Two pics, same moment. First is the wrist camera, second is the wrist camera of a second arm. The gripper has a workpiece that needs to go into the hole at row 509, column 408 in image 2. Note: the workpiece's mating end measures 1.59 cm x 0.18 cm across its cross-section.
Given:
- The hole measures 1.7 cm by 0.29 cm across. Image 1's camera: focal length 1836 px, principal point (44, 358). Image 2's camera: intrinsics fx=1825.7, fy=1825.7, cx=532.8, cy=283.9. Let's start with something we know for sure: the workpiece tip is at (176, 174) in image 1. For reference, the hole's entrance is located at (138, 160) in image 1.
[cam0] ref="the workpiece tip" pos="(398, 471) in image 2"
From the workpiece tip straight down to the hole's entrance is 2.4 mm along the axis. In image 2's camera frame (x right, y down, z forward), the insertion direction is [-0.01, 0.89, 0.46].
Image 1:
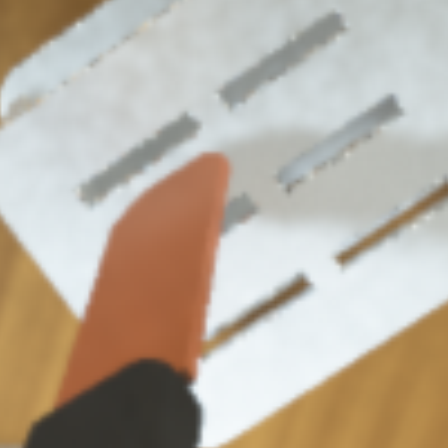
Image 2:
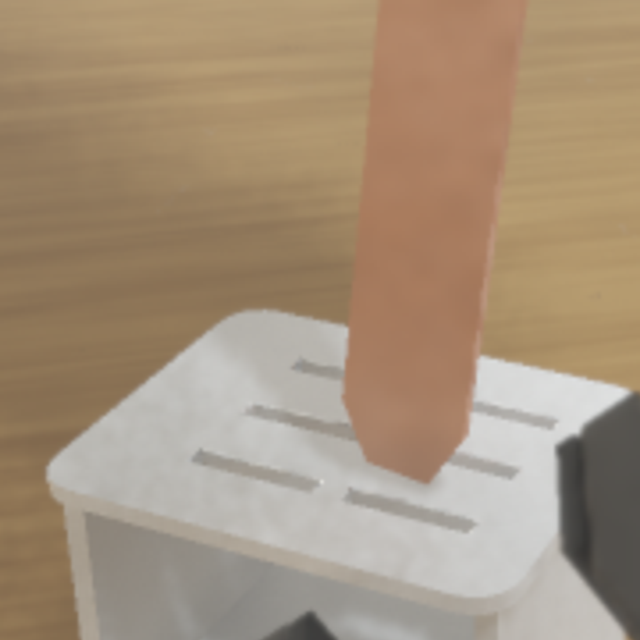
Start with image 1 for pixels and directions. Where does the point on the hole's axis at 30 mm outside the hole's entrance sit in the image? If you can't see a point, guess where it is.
(141, 226)
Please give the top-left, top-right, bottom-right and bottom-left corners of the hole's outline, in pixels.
(75, 190), (188, 111), (201, 130), (88, 208)
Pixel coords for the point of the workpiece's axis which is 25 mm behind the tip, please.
(158, 246)
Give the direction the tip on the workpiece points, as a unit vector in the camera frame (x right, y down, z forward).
[0.14, -0.41, 0.90]
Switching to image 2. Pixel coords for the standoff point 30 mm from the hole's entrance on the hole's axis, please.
(402, 284)
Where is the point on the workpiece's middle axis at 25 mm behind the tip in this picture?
(418, 294)
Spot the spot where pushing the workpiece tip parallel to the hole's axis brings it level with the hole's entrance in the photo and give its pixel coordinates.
(399, 488)
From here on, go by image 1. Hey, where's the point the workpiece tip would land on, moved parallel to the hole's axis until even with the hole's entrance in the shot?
(175, 169)
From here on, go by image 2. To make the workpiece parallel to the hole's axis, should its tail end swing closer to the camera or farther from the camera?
Farther
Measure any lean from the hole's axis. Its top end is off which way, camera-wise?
Toward the camera.
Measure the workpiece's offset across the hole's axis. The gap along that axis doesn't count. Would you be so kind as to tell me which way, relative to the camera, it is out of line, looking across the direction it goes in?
Away from the camera
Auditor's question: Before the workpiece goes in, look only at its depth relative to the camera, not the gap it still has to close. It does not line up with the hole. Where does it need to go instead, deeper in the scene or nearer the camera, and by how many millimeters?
Nearer the camera, 5 mm
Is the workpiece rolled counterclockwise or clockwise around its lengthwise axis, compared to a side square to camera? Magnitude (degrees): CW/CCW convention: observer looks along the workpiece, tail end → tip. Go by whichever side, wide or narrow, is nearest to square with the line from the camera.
23° clockwise
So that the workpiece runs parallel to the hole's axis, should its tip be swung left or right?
Right
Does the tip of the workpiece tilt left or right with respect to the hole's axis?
Left
